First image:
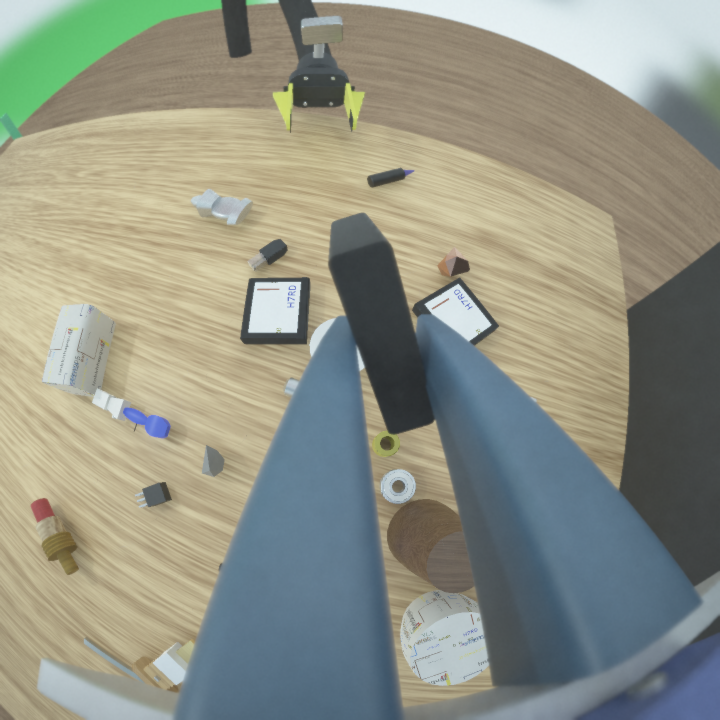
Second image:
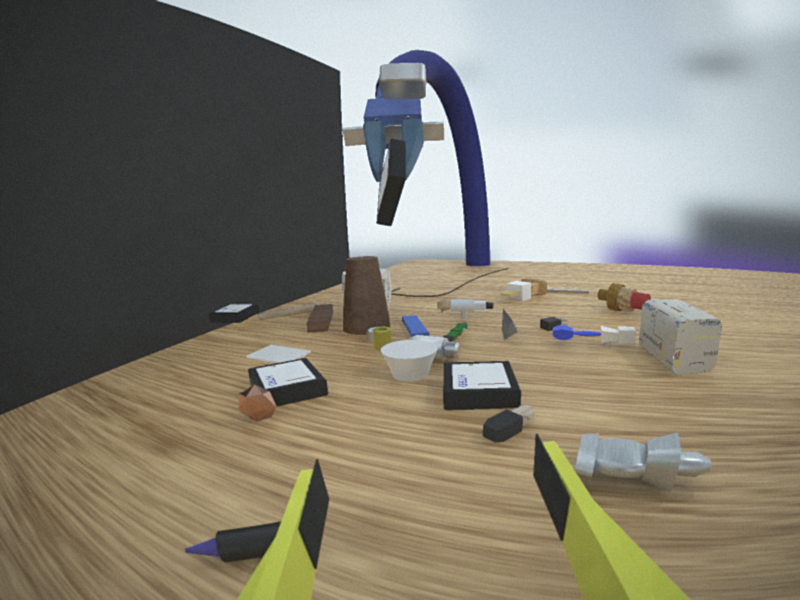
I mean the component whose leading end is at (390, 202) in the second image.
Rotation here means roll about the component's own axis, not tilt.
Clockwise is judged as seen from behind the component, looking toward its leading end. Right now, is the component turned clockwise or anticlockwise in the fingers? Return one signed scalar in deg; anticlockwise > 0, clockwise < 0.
17
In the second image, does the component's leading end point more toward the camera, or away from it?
Toward
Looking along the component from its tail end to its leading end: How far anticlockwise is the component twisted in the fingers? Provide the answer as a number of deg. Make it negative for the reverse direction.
17
